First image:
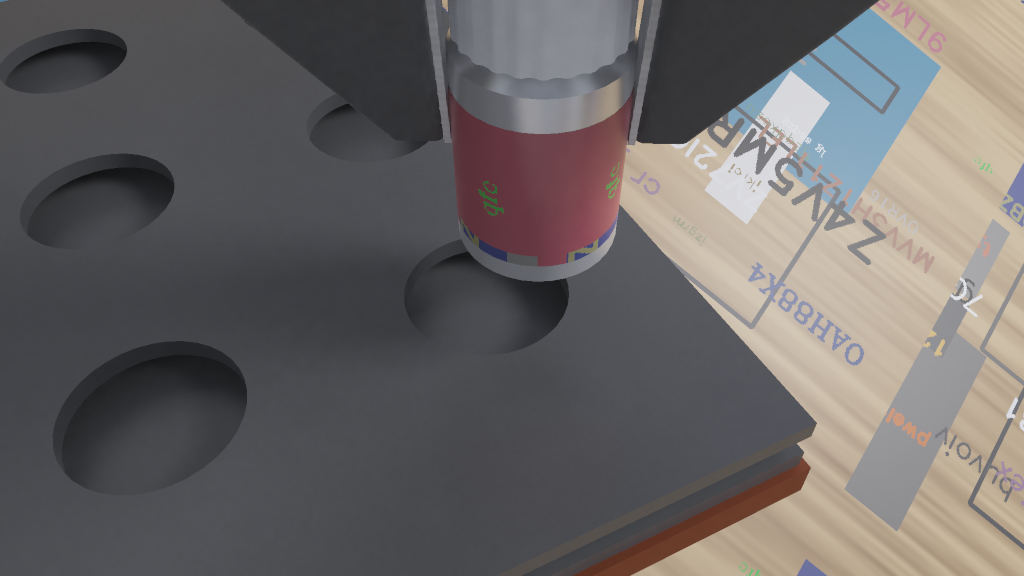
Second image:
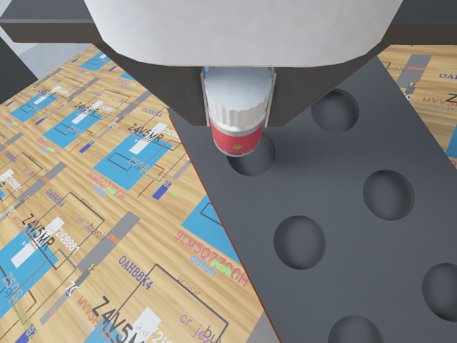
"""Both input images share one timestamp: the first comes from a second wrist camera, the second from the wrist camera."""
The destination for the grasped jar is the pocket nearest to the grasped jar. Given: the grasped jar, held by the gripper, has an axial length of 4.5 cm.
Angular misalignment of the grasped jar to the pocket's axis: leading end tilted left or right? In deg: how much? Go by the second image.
Right, 0.5°

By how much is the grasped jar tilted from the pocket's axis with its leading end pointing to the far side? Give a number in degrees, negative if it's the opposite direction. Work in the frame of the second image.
-3.2

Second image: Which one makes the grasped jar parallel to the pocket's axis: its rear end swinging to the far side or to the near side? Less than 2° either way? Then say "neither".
Near side

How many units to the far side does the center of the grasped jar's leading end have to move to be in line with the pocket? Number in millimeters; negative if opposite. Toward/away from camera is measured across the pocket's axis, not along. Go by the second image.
-2.5

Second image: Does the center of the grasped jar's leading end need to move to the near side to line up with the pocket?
Yes
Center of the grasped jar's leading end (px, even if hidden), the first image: (537, 232)
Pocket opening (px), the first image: (486, 291)
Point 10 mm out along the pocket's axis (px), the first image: (484, 244)
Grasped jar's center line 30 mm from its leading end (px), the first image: (541, 47)
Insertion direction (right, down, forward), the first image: [0.01, 0.69, 0.72]
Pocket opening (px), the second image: (250, 152)
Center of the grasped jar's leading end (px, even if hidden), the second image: (236, 136)
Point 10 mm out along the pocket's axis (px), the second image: (252, 146)
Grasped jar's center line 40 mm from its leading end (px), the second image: (237, 89)
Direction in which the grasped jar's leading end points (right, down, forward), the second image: [0.02, 0.25, 0.97]
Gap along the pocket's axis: 15.7 mm
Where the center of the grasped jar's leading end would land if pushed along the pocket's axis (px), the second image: (236, 145)
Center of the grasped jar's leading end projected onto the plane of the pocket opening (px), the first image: (535, 308)

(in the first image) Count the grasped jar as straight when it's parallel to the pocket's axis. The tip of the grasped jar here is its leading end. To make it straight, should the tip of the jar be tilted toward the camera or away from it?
The tip should be tilted 3.2° toward the camera.

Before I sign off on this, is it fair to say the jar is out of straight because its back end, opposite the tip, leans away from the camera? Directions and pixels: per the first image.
No
